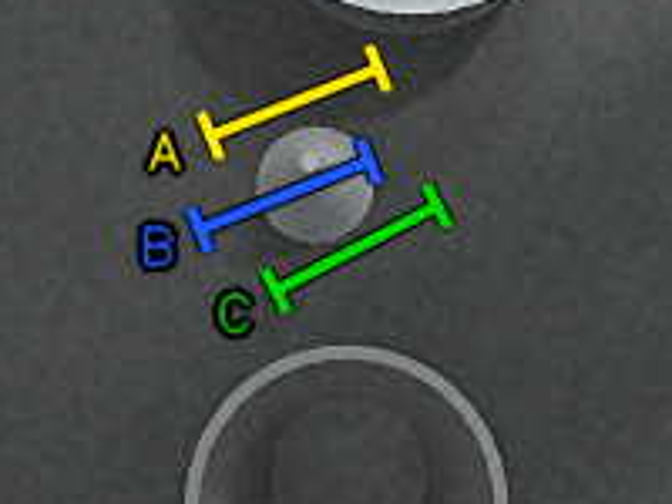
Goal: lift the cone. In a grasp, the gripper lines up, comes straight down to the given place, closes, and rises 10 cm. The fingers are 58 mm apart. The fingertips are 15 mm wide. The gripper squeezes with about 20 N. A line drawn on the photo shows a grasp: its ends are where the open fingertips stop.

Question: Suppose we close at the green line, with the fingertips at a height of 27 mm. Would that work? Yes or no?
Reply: No
